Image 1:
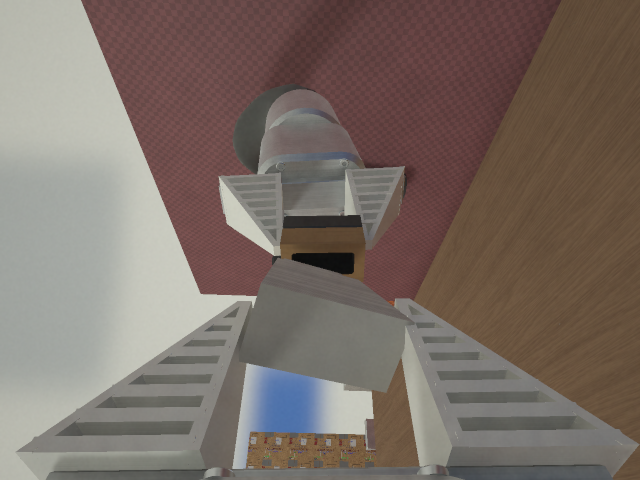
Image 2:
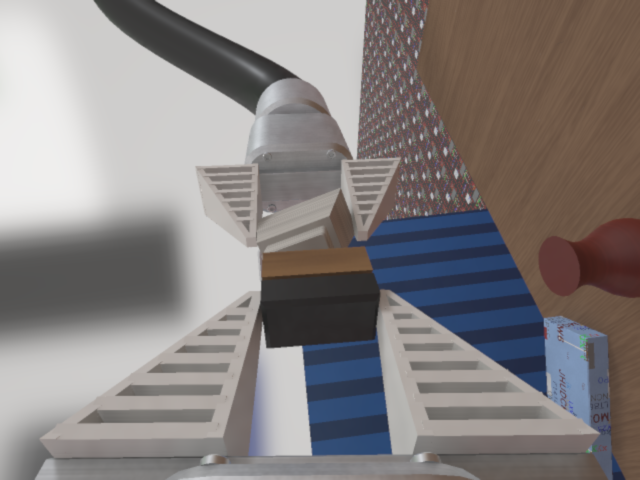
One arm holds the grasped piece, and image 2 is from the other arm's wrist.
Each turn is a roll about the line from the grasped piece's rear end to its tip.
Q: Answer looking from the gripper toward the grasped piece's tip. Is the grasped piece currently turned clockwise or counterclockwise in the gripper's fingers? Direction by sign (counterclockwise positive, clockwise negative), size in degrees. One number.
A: -19
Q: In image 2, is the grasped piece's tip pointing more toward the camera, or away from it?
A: Toward
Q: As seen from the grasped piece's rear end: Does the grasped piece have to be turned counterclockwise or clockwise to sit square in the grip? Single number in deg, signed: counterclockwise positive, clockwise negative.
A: +19
